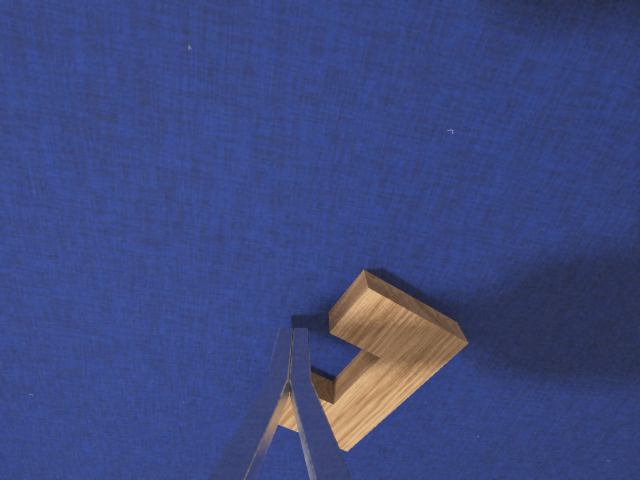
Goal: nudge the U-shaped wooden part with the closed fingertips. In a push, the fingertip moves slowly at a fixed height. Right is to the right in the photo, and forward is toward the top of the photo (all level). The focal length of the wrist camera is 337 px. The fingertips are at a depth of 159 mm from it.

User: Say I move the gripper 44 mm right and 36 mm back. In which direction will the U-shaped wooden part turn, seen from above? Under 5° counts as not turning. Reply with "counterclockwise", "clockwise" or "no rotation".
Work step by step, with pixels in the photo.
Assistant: The push goes from [293, 336] to [379, 388].
In the photo, it goes mostly right.
The center of mass is at [360, 373].
The push's line passes through the center of mass.
Pushing right, through the center of mass, slides it with almost no turn.
Answer: no rotation
